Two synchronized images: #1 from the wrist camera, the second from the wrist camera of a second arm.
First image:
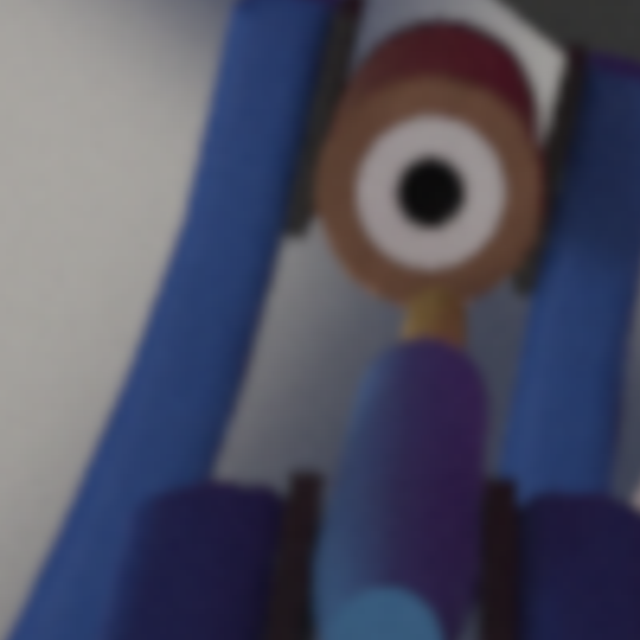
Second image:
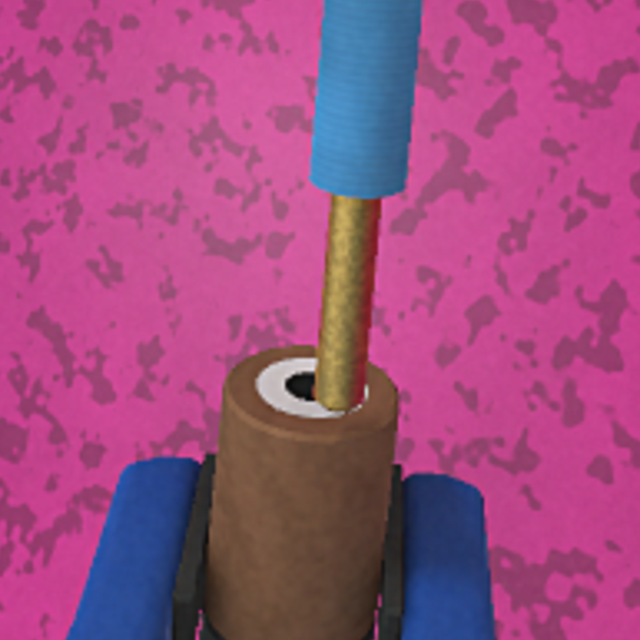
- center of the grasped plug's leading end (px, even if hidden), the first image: [437, 318]
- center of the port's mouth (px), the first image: [430, 192]
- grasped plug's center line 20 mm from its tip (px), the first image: [421, 418]
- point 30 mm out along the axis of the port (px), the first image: [411, 328]
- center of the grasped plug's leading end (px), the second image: [338, 403]
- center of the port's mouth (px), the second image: [312, 386]
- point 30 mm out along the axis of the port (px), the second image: [348, 39]
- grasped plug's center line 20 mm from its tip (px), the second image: [360, 155]
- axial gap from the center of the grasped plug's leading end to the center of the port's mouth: 2.6 mm
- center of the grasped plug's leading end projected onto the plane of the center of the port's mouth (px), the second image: [334, 434]
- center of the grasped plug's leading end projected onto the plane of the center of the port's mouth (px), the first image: [438, 306]

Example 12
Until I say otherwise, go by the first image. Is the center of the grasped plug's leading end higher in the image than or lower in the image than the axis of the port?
lower

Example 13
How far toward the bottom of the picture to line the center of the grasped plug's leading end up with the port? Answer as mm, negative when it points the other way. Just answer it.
-7.1
